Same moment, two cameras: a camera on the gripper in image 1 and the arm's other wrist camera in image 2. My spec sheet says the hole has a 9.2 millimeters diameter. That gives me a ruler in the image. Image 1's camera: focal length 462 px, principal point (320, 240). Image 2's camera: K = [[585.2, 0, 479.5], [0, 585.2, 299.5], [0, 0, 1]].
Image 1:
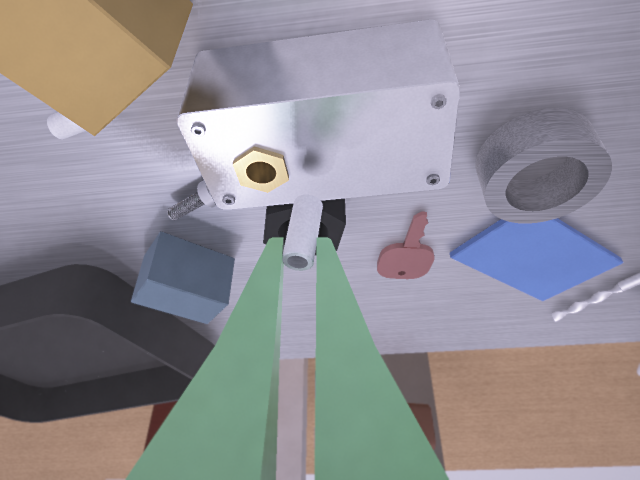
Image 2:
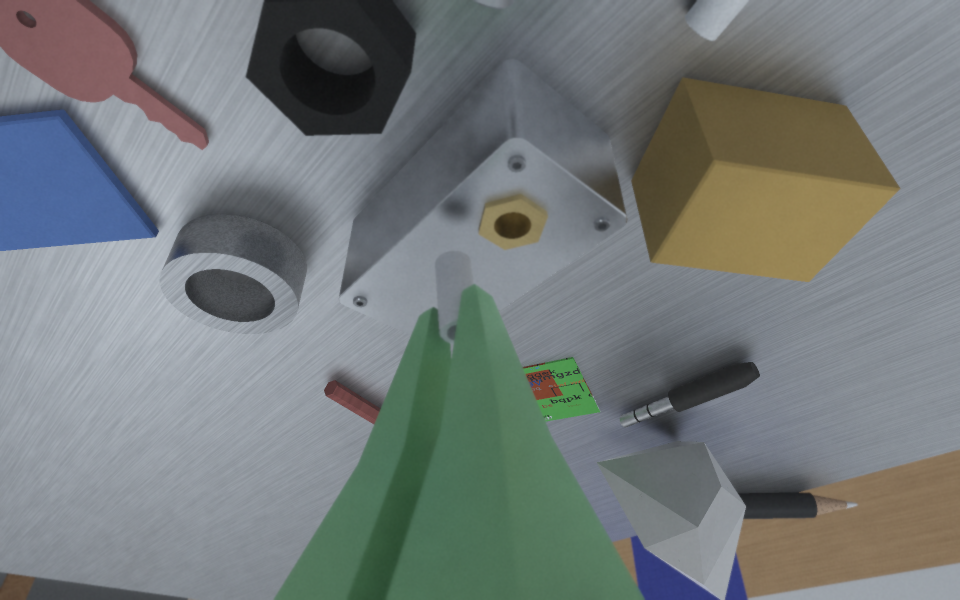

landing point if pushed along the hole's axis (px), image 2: (454, 240)

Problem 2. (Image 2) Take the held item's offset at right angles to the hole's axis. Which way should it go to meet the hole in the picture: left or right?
Right
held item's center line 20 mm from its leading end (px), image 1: (298, 257)
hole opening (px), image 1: (261, 172)

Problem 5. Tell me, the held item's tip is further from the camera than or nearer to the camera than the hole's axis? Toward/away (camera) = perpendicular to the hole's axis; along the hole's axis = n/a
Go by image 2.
further

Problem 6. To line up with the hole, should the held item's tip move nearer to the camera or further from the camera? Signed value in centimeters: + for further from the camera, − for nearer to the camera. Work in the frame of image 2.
-0.51
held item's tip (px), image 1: (308, 204)
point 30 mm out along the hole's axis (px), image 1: (252, 252)
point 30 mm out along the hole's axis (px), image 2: (517, 325)

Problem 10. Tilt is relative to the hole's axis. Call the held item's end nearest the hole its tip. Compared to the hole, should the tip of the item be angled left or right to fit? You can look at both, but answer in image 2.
Right.
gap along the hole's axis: 0.79 cm
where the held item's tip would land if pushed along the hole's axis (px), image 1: (308, 186)
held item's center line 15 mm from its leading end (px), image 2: (457, 310)
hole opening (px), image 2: (512, 225)

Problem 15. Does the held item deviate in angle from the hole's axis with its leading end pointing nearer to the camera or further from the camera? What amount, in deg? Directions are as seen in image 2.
further, 4 deg

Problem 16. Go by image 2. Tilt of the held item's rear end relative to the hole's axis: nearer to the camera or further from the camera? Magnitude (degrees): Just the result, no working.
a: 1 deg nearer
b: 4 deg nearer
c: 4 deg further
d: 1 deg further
b
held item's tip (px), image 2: (453, 264)

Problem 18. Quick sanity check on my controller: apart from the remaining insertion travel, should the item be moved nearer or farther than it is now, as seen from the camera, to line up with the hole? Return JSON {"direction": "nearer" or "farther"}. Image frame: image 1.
{"direction": "nearer"}

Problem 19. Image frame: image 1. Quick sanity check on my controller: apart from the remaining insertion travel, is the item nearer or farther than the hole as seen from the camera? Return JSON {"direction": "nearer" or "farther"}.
{"direction": "farther"}

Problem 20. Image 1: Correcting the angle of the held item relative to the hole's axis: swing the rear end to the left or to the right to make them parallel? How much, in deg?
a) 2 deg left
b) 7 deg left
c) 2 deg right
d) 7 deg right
d

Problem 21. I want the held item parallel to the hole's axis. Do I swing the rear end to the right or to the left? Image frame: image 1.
right

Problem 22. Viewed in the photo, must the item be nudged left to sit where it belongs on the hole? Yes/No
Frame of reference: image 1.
Yes

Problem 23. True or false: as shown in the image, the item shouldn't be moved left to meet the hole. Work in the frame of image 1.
False
